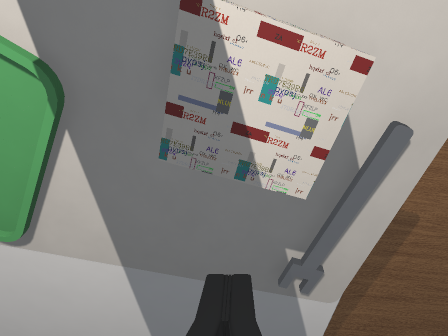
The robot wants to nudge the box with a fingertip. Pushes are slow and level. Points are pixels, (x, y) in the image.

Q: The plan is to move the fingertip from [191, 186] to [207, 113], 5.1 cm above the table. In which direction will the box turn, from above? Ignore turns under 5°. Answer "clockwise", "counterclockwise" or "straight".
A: clockwise

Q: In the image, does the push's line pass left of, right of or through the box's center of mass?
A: Left of it

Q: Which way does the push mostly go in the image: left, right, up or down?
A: up
